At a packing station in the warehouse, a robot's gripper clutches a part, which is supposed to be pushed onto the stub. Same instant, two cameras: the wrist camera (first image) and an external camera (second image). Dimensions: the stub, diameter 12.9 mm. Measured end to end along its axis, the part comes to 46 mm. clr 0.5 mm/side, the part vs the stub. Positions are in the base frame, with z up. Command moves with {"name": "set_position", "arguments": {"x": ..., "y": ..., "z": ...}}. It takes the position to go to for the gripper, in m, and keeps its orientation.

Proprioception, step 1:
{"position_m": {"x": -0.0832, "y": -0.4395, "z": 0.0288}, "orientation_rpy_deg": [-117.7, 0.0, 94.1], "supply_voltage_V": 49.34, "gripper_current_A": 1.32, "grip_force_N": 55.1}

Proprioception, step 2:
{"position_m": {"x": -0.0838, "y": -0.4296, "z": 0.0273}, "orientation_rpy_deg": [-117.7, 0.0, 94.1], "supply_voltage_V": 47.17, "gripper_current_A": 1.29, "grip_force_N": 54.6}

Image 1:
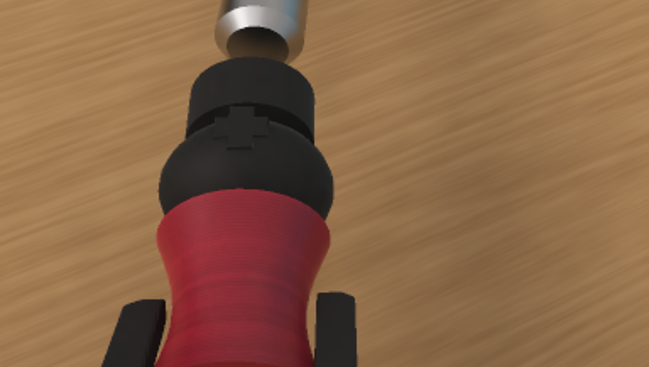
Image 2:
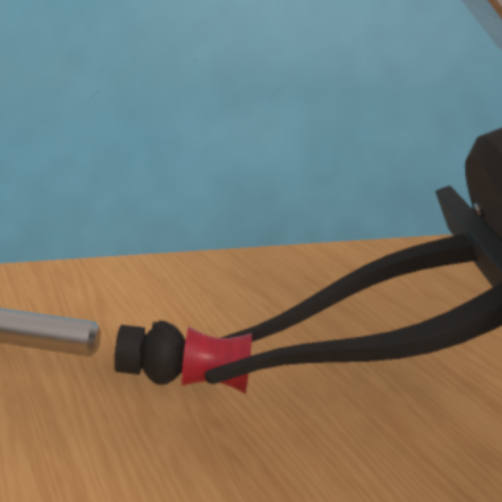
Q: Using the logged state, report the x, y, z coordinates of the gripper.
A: {"x": -0.0838, "y": -0.4296, "z": 0.0273}
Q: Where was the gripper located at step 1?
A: {"x": -0.0832, "y": -0.4395, "z": 0.0288}
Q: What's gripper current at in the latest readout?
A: 1.29 A
